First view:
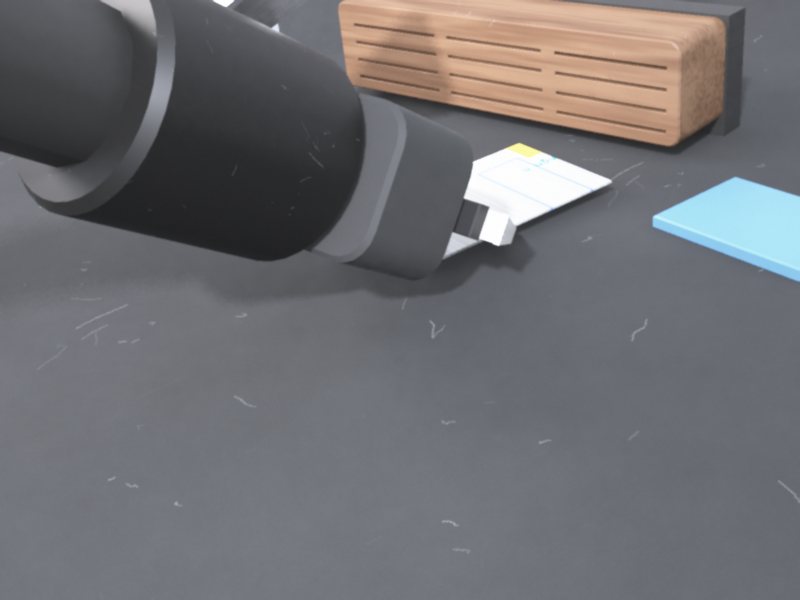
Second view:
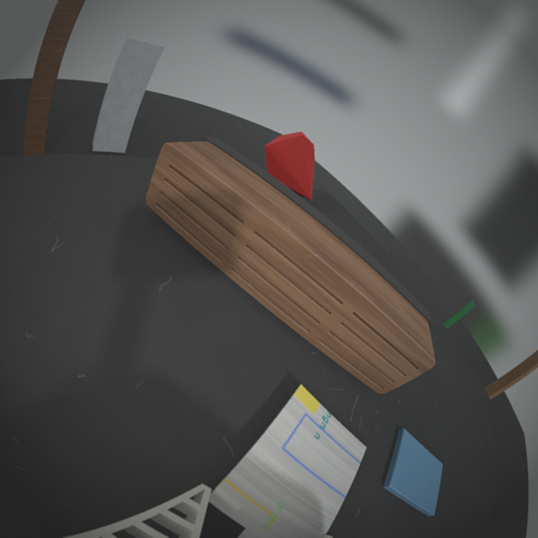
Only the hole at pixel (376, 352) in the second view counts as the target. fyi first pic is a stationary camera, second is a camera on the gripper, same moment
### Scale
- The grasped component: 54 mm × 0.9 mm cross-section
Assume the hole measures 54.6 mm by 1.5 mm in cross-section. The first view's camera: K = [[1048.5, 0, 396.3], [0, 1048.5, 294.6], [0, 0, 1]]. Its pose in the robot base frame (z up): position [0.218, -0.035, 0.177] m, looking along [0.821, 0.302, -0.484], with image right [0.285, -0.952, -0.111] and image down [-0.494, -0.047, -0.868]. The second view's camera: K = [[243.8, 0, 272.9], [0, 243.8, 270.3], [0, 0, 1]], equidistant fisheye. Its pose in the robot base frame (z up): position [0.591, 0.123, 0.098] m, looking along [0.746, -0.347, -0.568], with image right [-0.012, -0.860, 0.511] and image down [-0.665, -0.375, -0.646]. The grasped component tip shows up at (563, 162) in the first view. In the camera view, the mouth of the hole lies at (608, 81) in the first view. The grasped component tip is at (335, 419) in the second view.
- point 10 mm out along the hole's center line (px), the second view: (375, 365)
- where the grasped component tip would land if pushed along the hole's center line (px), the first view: (610, 134)
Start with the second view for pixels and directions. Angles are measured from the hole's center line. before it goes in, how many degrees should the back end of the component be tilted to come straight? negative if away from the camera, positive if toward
-7°
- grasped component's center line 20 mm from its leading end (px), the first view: (527, 177)
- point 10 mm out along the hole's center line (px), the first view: (595, 88)
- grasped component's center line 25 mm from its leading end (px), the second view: (314, 457)
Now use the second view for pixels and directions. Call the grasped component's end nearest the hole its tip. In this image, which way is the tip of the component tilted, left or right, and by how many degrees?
Right, 9 degrees
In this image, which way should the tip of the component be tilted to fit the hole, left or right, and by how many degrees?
Left, 9 degrees
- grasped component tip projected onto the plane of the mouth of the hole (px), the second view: (347, 370)
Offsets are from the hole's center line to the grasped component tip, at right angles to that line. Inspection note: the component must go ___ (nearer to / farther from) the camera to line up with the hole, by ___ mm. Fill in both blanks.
Nearer to, 18.1 mm
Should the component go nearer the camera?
Yes
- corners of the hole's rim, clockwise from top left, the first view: (556, 71), (664, 88), (664, 92), (556, 75)
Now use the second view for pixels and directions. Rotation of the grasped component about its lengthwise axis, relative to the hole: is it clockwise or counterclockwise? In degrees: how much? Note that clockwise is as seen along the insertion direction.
2° clockwise
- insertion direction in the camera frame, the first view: [0.68, -0.42, 0.60]
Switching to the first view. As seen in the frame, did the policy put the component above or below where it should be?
Below
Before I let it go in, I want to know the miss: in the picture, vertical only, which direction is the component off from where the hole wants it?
Down
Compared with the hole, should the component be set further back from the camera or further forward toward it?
Further forward
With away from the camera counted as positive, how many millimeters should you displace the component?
-12.4 mm
